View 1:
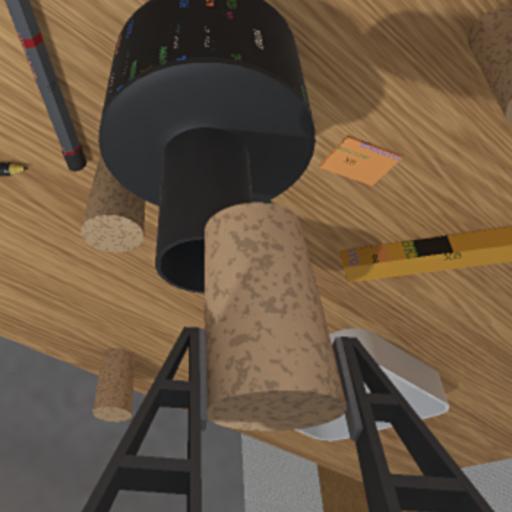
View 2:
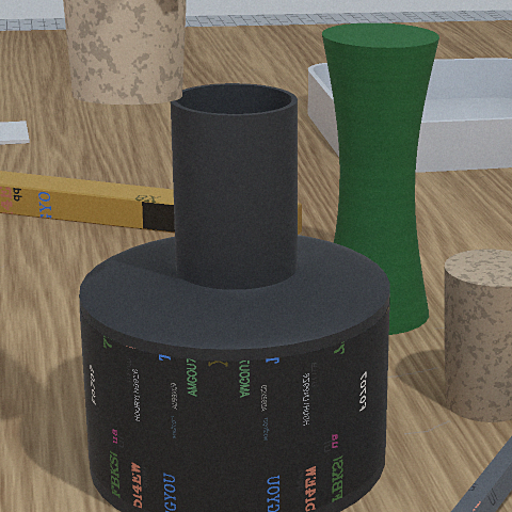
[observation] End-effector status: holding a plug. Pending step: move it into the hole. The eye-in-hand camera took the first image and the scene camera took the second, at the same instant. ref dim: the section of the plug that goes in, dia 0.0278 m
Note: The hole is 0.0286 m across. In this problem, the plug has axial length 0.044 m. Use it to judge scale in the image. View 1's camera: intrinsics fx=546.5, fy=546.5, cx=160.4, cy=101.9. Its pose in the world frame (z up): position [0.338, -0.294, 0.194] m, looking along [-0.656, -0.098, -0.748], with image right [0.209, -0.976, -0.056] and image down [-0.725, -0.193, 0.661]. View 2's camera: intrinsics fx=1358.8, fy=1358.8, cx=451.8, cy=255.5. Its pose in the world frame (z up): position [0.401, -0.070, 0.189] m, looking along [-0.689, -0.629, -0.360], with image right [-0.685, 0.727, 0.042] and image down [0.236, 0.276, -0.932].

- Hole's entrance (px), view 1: (206, 266)
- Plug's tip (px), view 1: (252, 229)
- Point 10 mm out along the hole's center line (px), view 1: (206, 297)
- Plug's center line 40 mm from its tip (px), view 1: (272, 391)
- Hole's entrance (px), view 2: (234, 98)
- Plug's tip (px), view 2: (127, 95)
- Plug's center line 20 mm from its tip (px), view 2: (125, 10)
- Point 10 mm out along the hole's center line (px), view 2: (233, 59)
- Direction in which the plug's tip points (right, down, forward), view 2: [-0.04, 0.96, 0.27]
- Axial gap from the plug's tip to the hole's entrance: 4.1 mm
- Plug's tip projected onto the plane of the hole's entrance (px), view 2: (128, 112)
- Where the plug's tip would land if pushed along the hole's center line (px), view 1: (251, 216)
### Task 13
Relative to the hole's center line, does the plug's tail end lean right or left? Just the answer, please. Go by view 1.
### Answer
Right
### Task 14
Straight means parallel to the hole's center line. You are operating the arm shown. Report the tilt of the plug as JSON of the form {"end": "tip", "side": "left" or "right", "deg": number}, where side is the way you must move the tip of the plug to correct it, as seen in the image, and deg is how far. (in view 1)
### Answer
{"end": "tip", "side": "right", "deg": 2}
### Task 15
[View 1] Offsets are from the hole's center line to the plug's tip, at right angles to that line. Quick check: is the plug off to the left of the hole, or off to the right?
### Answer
It's off to the right.
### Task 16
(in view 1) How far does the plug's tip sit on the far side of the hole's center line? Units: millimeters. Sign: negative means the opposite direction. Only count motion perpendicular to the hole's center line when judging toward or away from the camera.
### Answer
-24.5
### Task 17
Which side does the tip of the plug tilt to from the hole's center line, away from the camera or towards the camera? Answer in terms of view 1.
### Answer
Towards
